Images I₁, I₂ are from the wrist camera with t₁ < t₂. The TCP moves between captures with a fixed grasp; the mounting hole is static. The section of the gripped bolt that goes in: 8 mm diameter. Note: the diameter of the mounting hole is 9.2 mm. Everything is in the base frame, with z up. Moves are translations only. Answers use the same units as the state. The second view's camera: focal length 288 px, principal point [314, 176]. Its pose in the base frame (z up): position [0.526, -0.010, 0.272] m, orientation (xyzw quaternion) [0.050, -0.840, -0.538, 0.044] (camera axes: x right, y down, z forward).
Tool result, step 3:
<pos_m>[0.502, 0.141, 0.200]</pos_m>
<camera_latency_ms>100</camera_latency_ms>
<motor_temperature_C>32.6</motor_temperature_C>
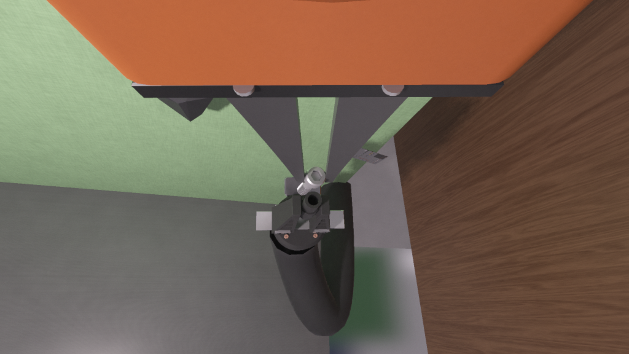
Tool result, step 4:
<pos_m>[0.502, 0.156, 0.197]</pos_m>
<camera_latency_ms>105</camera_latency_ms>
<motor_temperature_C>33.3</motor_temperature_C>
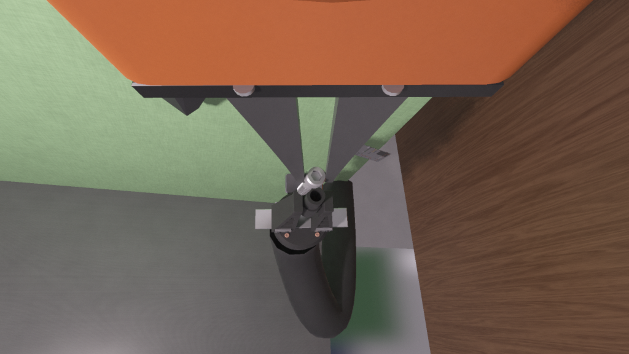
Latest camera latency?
105 ms
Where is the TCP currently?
[0.502, 0.156, 0.197]
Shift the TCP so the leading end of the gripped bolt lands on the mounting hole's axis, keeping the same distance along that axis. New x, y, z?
[0.491, 0.156, 0.199]
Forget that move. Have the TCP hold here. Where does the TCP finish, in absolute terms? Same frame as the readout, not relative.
[0.502, 0.156, 0.197]
